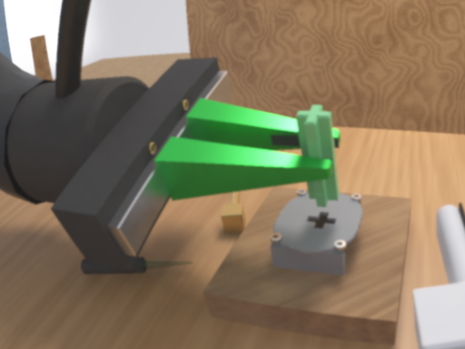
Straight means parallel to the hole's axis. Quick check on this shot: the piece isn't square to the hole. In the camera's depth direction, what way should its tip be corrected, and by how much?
Toward the camera, 14°
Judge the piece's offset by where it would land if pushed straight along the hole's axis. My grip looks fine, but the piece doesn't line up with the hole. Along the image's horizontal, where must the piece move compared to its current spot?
To the left of it.
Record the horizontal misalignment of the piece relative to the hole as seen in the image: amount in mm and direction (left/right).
2.1 mm right
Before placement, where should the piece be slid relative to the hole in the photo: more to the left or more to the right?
It should be slid more to the left.
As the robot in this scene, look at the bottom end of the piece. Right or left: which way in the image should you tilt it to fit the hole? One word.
left
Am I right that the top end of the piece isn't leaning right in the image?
Yes
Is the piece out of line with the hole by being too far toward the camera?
No
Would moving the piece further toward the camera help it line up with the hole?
Yes
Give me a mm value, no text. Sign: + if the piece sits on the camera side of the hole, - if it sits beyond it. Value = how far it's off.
-2.3
